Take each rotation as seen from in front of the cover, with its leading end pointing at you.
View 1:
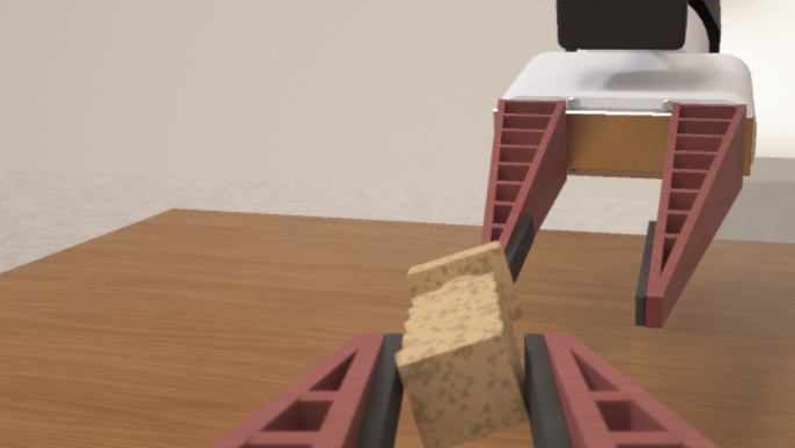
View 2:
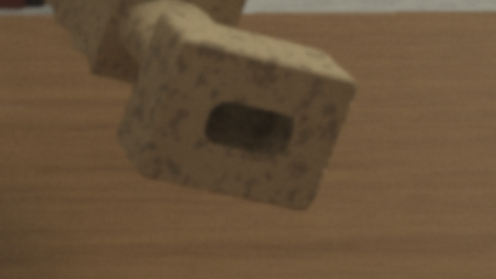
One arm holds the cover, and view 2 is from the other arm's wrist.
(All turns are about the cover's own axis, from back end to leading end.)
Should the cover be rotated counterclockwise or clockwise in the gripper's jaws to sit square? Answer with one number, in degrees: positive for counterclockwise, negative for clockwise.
17.6
